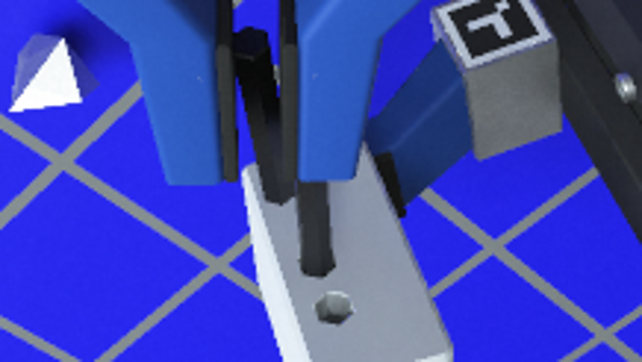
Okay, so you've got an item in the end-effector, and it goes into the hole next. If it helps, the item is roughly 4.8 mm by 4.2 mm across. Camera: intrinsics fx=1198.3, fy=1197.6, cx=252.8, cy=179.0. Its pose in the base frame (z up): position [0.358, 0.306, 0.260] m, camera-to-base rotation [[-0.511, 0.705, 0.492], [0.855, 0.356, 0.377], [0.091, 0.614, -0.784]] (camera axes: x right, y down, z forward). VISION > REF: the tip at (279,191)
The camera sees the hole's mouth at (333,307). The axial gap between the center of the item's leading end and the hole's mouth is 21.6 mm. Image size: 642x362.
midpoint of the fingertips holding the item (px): (259,126)
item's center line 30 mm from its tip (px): (252,57)
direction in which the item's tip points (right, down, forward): [0.12, 0.50, 0.86]
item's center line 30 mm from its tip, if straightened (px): (259,25)
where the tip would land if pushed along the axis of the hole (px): (290,283)
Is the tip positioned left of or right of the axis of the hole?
left
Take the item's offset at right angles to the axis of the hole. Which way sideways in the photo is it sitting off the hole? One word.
left
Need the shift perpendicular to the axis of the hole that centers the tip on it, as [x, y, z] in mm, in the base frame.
[-2.5, 5.1, 5.2]
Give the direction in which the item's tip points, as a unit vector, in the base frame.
[0.72, 0.60, -0.36]
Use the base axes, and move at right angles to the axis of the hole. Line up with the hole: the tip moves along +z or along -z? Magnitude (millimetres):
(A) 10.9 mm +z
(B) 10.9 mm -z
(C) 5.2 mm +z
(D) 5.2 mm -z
C
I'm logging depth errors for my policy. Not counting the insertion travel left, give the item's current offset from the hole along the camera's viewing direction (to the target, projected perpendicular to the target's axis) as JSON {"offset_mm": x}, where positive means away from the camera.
{"offset_mm": 4.9}
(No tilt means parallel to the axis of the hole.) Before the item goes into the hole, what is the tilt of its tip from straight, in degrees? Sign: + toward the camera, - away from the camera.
-9°
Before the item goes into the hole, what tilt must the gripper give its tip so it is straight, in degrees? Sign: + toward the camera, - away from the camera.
+9°
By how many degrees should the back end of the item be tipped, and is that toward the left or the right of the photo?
2°, toward the right.
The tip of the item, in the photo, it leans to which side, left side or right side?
right
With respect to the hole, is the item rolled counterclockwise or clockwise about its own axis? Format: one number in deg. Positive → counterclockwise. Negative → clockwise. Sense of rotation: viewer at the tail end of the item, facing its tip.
-6
